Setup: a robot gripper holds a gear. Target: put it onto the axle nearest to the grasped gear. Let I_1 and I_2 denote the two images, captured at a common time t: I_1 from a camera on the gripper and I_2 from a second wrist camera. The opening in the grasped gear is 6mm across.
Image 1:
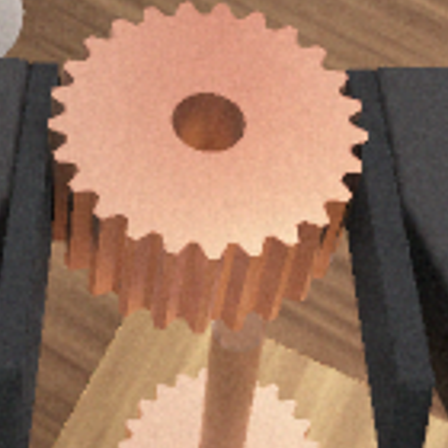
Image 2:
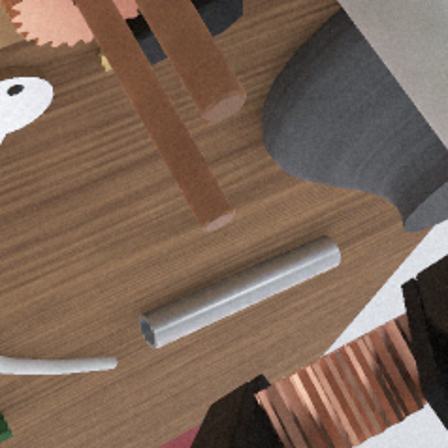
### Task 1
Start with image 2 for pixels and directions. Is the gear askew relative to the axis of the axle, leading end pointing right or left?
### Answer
right

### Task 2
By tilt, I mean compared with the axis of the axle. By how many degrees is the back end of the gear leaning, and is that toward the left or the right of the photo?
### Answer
2°, toward the left.

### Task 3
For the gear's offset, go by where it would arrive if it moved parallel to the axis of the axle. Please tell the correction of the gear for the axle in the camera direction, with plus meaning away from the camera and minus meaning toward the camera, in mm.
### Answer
+0.8 mm

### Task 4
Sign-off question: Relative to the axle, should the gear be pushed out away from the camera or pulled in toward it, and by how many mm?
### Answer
Out away from the camera, 0.8 mm

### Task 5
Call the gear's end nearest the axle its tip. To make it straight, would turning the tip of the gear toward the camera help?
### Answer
No

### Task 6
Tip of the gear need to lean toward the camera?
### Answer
No

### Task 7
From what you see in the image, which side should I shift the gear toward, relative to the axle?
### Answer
The left

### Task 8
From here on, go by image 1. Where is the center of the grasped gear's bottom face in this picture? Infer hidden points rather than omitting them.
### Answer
(194, 202)

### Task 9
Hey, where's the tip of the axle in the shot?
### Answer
(239, 325)

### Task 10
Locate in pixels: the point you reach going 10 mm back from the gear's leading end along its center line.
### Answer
(206, 133)

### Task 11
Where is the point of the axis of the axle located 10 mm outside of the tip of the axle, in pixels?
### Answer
(245, 283)

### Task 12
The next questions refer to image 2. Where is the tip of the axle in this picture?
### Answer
(219, 222)

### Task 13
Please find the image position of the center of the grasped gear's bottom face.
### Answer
(335, 350)

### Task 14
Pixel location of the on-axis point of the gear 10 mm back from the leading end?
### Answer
(369, 414)

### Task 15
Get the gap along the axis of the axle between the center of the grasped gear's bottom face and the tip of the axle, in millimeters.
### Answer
25.2 mm

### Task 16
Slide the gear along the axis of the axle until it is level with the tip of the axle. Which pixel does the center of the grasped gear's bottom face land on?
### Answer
(250, 203)

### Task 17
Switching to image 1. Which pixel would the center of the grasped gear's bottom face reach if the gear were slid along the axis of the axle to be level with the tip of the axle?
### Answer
(186, 319)

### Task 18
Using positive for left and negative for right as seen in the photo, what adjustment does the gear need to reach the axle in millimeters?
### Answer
-5.3 mm

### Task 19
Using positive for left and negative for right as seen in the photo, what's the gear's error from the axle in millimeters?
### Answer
+5.3 mm

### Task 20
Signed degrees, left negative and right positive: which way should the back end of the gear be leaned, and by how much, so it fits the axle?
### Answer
-3°

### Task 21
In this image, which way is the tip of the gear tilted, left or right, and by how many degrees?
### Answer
Left, 3 degrees
